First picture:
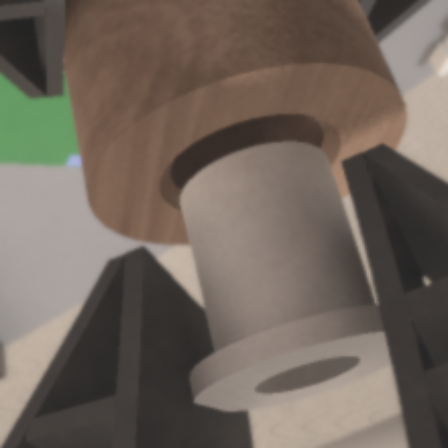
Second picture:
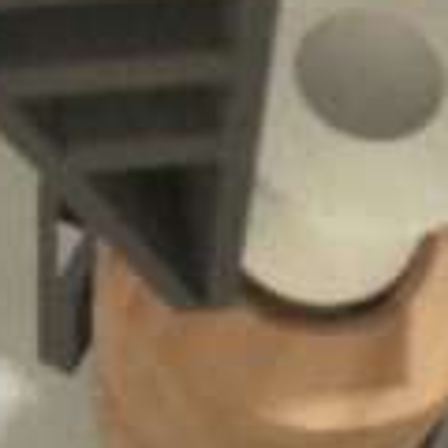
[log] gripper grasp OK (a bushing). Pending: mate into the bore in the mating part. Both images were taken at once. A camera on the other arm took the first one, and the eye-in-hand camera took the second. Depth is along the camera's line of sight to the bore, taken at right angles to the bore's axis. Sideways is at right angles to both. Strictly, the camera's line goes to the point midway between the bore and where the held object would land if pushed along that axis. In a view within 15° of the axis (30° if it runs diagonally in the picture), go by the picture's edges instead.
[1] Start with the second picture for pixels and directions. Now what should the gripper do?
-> It's lined up and straight, so push it straight in.
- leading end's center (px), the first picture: (255, 185)
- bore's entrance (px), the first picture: (251, 169)
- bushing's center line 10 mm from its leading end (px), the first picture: (286, 294)
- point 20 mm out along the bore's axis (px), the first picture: (313, 396)
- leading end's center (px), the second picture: (320, 209)
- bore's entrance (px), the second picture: (317, 219)
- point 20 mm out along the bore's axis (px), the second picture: (376, 56)
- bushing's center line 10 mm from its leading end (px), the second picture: (348, 134)
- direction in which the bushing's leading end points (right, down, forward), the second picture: [-0.01, 0.34, 0.94]
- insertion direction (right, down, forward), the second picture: [0.00, 0.34, 0.94]
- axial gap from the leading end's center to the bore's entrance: 1.5 mm
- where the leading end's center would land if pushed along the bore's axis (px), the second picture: (316, 219)
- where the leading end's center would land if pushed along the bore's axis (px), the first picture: (250, 169)
